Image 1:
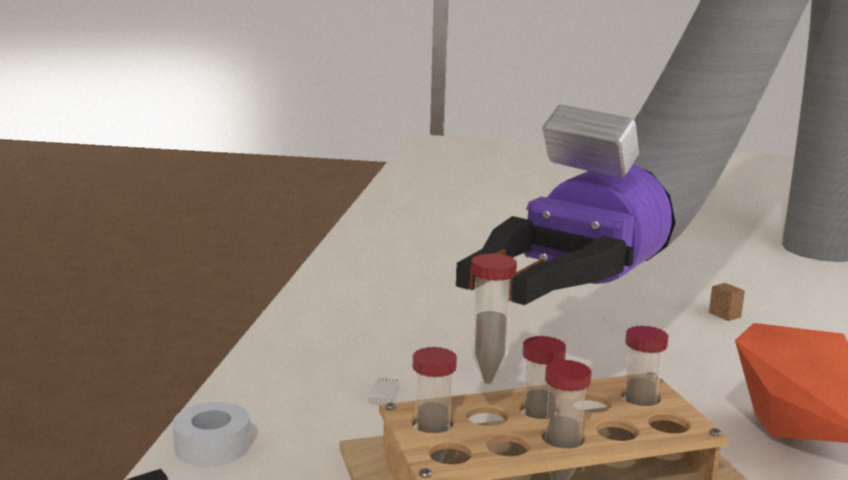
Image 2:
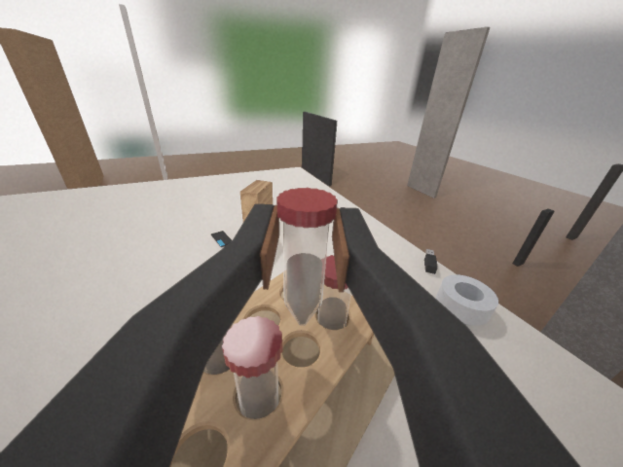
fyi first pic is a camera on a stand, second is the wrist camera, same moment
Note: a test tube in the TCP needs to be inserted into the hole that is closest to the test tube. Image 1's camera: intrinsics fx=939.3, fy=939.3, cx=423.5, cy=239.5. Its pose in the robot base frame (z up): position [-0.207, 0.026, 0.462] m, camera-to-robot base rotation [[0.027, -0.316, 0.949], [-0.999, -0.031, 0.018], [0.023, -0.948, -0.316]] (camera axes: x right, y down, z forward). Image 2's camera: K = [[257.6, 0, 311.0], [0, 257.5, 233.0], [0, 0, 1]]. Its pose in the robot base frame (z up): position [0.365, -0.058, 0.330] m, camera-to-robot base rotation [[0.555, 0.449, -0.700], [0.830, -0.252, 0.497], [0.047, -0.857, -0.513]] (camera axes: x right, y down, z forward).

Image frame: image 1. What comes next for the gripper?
It's lined up and straight, so guide it straight in.
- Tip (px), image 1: (488, 383)
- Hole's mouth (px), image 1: (487, 415)
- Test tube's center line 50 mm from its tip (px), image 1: (492, 302)
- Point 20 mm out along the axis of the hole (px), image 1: (488, 384)
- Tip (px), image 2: (302, 322)
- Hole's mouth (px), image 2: (301, 347)
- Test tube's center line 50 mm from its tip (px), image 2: (305, 248)
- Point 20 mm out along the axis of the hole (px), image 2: (302, 325)
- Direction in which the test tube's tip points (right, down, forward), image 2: [-0.05, 0.86, 0.51]
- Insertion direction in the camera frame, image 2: [-0.05, 0.86, 0.51]
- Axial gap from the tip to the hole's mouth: 21 mm
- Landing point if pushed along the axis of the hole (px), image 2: (301, 346)
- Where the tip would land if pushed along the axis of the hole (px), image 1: (486, 415)
